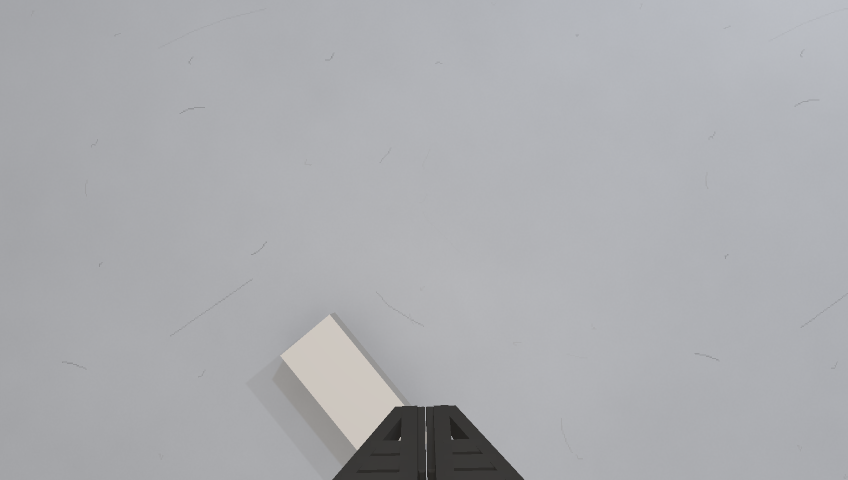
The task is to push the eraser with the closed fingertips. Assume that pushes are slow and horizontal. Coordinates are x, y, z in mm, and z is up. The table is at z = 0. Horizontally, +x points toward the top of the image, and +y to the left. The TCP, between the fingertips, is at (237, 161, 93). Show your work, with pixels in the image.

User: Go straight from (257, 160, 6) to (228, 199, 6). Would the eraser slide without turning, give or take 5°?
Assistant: Center of mass: (357, 393)
Path: (429, 304) to (323, 385)
Looking along the push, its line passes 10 mm right of the center of mass.
Pushing on the right turns it counterclockwise.
Answer: No
